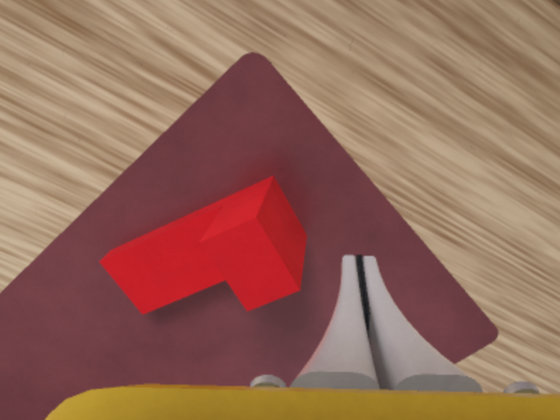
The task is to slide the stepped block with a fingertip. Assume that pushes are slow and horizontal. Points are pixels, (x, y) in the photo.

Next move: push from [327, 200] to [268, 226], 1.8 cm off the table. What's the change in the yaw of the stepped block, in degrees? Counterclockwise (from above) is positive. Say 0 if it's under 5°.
0
